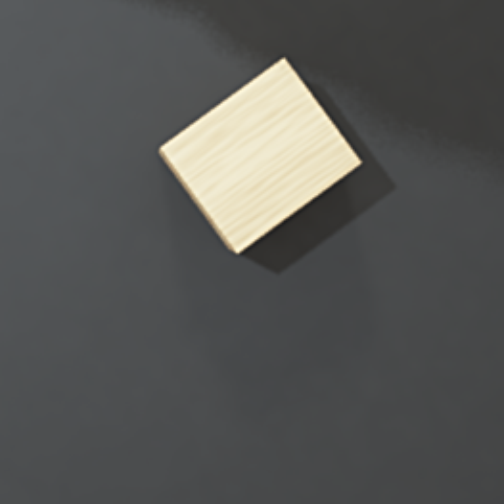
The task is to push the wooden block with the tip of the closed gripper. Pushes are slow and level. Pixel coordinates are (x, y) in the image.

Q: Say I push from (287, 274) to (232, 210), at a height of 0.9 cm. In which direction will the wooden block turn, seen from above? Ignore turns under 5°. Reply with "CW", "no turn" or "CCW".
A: CW
